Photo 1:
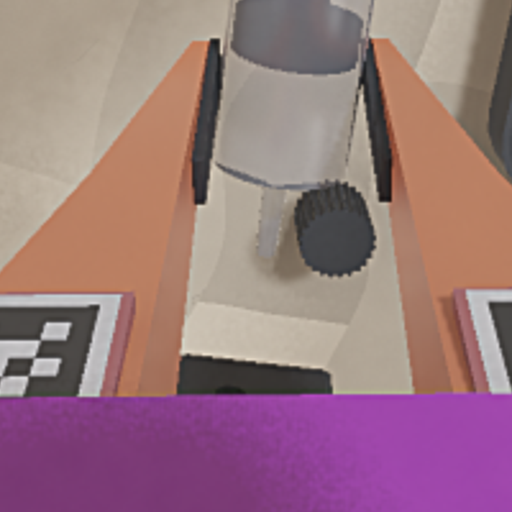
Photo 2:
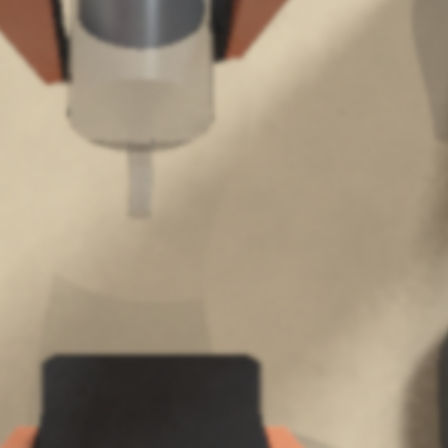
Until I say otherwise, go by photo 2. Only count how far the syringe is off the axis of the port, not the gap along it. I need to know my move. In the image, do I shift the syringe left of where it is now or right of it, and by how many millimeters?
Left of it, 2.2 mm
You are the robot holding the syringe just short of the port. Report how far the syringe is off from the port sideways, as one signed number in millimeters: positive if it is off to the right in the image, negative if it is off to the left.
+2.2 mm
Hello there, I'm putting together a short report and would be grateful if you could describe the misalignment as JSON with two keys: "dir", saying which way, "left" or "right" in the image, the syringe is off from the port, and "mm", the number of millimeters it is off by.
{"dir": "right", "mm": 2.2}
